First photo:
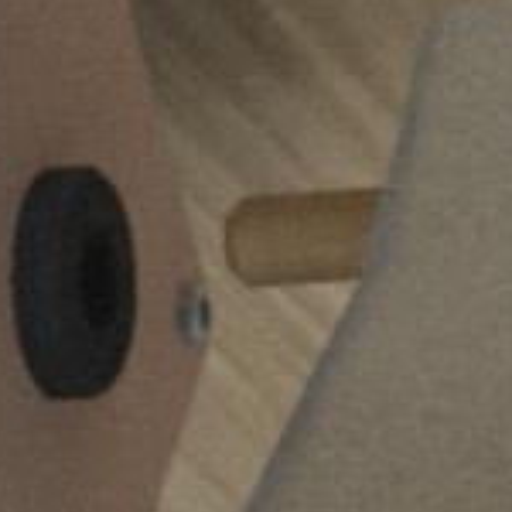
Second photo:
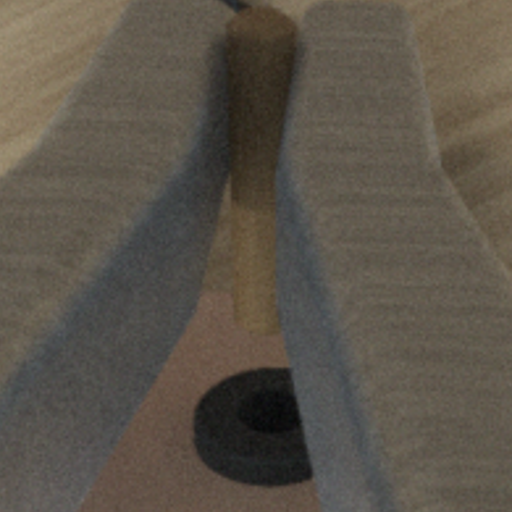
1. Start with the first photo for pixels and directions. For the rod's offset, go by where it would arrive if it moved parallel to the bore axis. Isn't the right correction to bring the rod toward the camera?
Yes
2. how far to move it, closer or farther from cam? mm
closer, 1 mm
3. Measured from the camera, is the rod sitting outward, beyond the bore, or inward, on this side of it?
Outward
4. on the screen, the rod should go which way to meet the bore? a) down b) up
a
